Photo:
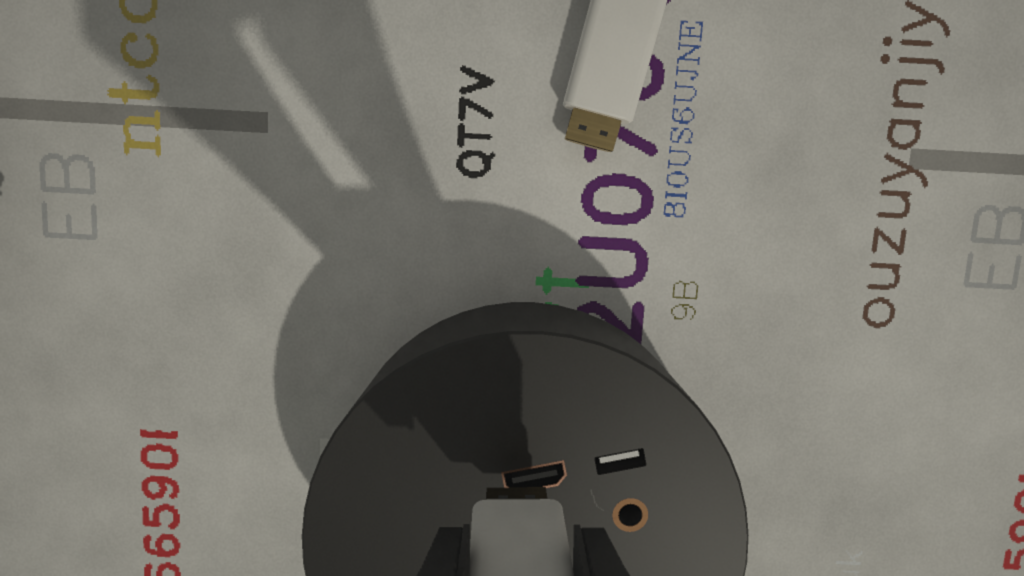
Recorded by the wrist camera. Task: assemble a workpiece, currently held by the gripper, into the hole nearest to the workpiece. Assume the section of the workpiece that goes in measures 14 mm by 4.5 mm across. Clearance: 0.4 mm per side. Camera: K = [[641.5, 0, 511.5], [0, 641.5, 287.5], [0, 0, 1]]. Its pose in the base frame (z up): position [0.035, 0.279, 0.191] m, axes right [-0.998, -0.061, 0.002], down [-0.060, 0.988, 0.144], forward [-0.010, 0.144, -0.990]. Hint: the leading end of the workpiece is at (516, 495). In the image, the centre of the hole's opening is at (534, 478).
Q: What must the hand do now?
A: Swing the workpiece's back end 6 degrees toward the camera, pivoting on its tip. Twist it 12 degrees counterclockwise, as seen from its back end. Shift the workpiece 4.7 mm right and 1.1 mm toward the camera. Then guide it straight in.
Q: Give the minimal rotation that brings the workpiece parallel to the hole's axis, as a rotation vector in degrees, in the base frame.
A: [6, 2, 0]
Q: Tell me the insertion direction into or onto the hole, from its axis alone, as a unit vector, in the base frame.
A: [0.00, 0.00, -1.00]
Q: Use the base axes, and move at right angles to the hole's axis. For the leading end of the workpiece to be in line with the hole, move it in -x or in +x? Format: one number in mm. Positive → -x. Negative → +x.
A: +4.6
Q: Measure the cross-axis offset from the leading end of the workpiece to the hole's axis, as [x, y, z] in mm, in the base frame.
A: [-4.6, -1.6, 0.0]
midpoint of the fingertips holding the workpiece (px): (521, 562)
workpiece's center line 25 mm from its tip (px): (520, 566)
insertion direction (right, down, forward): [0.00, -0.14, 0.99]
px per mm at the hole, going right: 4.1
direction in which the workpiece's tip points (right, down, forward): [-0.03, -0.25, 0.97]
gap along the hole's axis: 6.5 mm
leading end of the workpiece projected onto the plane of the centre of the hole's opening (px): (515, 482)
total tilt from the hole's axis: 6 degrees
